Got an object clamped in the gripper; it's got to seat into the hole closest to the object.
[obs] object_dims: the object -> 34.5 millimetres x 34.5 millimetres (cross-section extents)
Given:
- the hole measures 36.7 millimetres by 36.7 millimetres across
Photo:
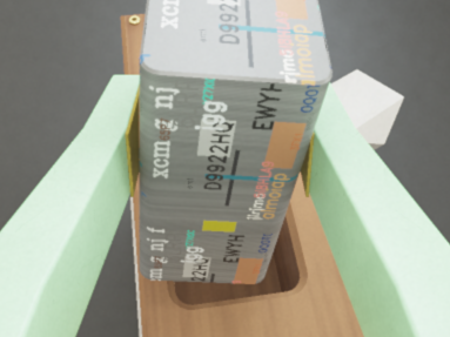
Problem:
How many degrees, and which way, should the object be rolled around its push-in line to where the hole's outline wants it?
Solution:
9° counterclockwise.
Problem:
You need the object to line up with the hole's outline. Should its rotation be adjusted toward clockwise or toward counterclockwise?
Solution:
It should be adjusted toward counterclockwise.
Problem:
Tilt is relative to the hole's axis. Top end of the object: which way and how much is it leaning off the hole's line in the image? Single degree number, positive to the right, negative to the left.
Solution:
4°
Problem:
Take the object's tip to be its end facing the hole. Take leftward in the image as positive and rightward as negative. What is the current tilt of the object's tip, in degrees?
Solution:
4°
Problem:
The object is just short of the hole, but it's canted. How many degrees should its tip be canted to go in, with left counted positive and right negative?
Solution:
-4°
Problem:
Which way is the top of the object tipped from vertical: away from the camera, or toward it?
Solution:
away
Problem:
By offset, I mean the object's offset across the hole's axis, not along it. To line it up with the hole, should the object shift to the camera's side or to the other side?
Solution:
the other side
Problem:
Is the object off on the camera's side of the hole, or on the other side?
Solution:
the camera's side
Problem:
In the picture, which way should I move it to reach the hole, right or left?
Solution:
right
